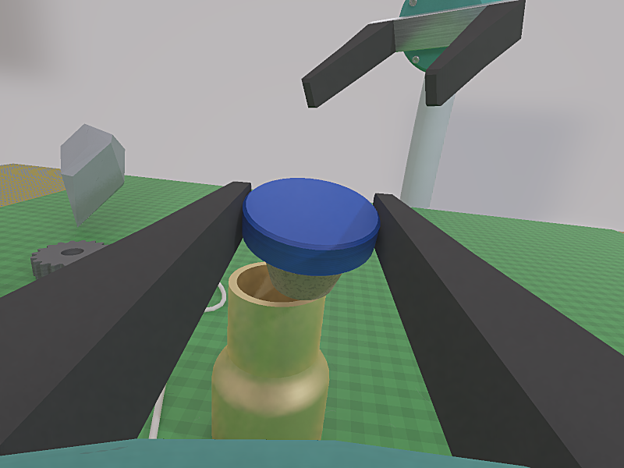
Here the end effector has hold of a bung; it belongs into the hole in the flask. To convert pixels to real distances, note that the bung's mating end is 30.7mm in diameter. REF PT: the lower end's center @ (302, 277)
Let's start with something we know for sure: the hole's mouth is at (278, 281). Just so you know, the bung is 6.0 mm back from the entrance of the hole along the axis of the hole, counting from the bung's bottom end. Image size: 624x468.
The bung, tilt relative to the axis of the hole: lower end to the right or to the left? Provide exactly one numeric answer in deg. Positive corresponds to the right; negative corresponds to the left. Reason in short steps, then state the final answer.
Lower end at (302, 277)
20 mm back along its center line: (309, 230)
If it were straight, that would be at (307, 224)
The difference has a component of 1.5 px to the right
At about 3.01 px/mm, that's 1.5 / 3.01 = 0.5 mm
Its top leans asin(0.5 / 20) = 1° that way, so its lower end points to the left
So: -1
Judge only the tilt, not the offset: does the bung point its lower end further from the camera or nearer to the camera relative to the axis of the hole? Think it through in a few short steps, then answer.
If it were straight, the bung would be seen about 64° from end-on
It's seen about 49° from end-on
Its top leans 64 - 49 = 15° nearer to the camera, so its lower end points further from the camera
So: further
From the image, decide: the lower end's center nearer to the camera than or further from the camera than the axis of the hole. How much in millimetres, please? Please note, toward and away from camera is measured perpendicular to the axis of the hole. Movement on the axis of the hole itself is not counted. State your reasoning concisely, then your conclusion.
Lower end at (302, 277), hole at (278, 281)
Gap along the axis ≈ 6.0 mm
Pushed straight in, it lands at (301, 292)
Its miss has a component of 9.2 px nearer to the camera
Scale that way ≈ 1.27 px/mm
Offset = 9.2 / 1.27 = 7.2 mm
So: 7.2 mm nearer
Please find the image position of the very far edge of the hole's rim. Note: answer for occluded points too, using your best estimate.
(280, 264)
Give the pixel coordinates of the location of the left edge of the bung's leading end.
(270, 274)
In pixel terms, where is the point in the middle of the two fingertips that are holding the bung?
(311, 207)
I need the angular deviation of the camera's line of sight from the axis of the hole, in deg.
63
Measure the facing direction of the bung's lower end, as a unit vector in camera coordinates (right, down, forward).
[-0.12, 0.83, 0.55]
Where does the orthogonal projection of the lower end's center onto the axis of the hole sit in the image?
(279, 266)
